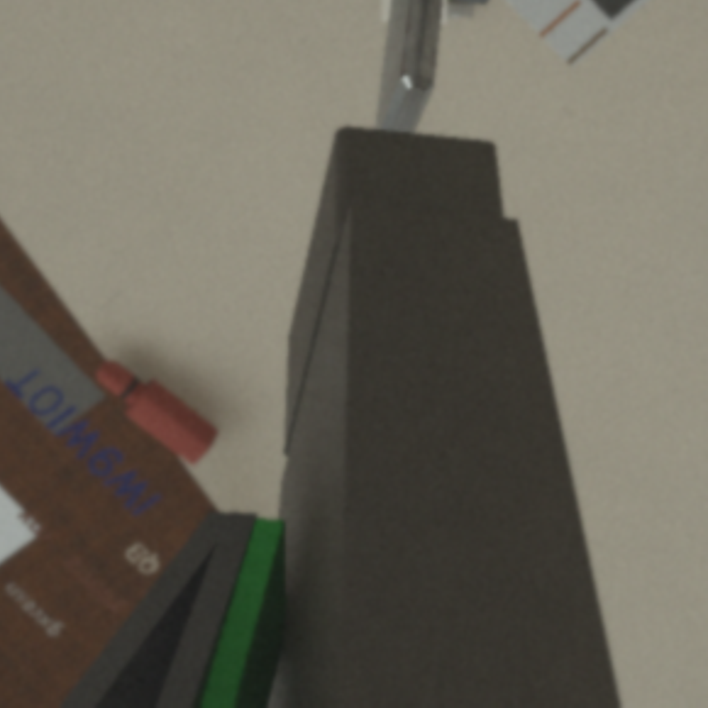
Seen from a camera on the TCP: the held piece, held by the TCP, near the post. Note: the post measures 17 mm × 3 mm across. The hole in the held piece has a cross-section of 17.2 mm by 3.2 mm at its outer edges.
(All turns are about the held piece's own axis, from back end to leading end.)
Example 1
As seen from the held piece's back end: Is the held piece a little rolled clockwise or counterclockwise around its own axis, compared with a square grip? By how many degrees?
12° clockwise
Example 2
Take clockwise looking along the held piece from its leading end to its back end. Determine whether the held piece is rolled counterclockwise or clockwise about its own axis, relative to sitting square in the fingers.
Counterclockwise
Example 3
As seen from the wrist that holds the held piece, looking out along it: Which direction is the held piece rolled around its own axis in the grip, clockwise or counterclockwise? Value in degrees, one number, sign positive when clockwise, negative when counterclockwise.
+12
